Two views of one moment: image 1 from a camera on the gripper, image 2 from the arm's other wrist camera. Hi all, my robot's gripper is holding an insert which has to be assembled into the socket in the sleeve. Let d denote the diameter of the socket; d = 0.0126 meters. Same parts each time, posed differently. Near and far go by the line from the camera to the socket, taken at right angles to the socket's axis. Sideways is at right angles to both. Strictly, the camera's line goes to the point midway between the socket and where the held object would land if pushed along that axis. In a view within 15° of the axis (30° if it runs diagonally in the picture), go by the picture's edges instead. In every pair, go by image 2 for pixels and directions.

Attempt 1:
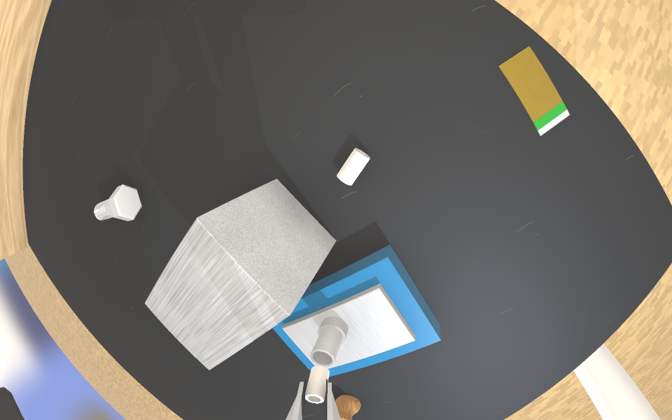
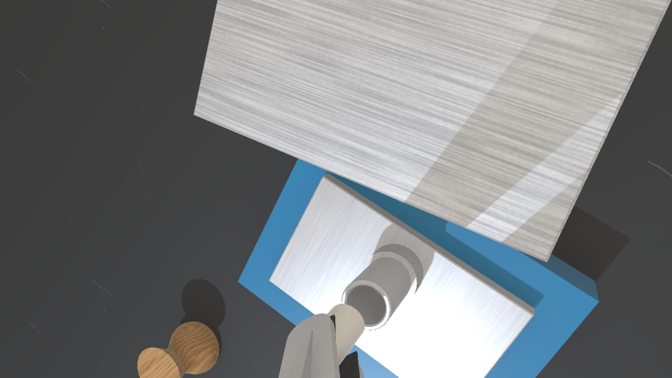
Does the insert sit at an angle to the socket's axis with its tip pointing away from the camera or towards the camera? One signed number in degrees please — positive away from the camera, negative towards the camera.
-9

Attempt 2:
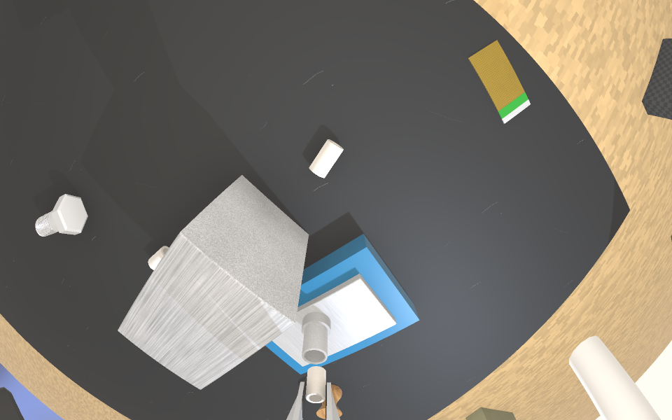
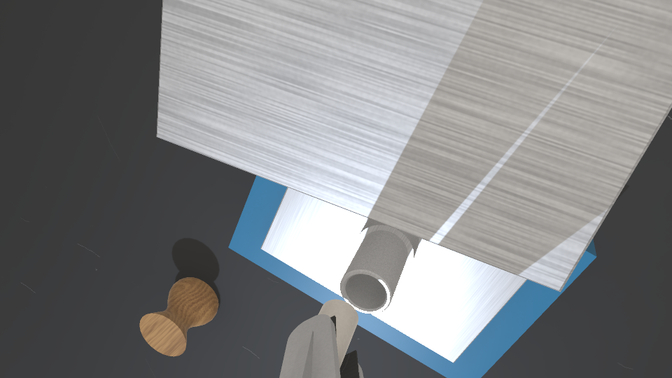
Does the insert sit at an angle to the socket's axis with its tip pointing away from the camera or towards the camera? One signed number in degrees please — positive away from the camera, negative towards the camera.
2
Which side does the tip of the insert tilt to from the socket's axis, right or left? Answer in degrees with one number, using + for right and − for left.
-1
